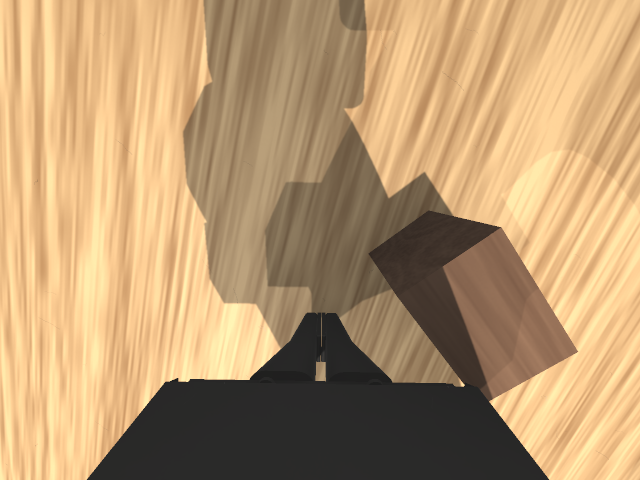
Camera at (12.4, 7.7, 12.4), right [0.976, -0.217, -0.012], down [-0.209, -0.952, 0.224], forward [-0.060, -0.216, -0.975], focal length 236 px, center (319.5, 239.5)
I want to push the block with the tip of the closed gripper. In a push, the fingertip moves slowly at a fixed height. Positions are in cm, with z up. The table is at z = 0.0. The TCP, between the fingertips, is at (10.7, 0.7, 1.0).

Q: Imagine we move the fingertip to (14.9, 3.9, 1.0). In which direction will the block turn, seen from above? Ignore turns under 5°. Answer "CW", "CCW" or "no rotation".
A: CW
